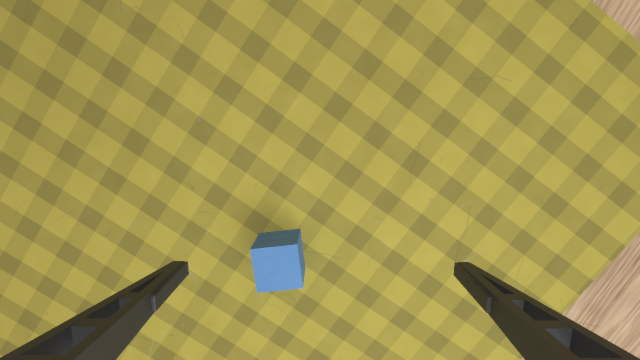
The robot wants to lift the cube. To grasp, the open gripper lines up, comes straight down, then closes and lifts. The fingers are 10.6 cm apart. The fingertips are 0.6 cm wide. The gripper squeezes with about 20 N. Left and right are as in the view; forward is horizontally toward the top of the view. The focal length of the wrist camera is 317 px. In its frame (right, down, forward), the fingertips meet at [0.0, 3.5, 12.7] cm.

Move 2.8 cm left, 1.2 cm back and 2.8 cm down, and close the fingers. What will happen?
It's held firmly, and lifts cleanly.

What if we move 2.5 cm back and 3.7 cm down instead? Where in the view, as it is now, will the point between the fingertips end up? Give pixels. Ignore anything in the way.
[321, 280]
